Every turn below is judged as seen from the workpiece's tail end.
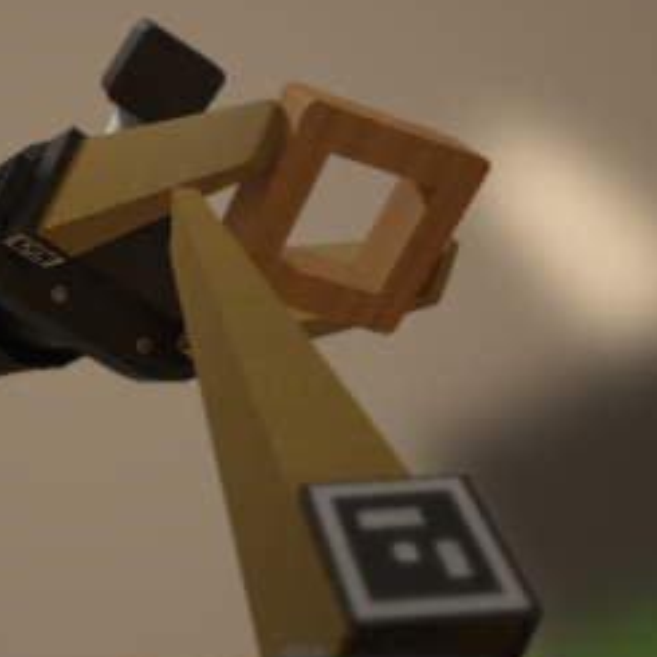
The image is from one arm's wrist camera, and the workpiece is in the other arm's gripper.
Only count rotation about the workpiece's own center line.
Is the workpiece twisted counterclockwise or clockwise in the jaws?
clockwise
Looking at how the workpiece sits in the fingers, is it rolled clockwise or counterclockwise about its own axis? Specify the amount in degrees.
clockwise, 16°
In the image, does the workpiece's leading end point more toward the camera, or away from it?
toward
